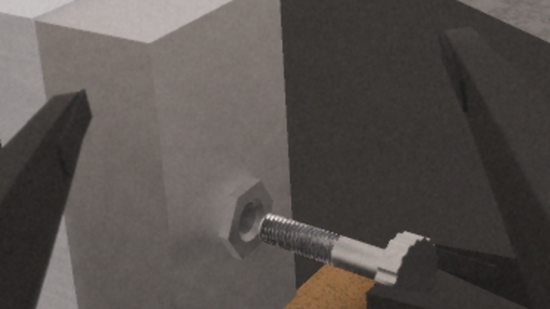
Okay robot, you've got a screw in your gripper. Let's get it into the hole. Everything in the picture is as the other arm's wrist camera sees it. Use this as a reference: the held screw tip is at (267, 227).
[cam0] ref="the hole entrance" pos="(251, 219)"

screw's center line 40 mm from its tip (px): (393, 269)
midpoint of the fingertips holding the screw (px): (399, 272)
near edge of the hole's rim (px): (243, 217)
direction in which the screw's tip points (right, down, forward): [-0.75, -0.13, 0.65]
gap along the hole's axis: 4.4 mm
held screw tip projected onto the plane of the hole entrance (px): (253, 223)
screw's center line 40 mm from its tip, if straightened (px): (404, 269)
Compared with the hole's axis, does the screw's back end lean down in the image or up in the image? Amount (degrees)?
down, 1 deg
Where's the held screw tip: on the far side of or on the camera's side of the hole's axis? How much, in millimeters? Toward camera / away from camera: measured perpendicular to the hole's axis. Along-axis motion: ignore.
far side, 1.5 mm
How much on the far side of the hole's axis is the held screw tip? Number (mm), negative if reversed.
1.5
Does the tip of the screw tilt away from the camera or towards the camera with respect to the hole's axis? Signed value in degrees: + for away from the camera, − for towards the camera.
8
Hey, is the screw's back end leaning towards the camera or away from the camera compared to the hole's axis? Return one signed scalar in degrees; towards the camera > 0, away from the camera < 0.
8
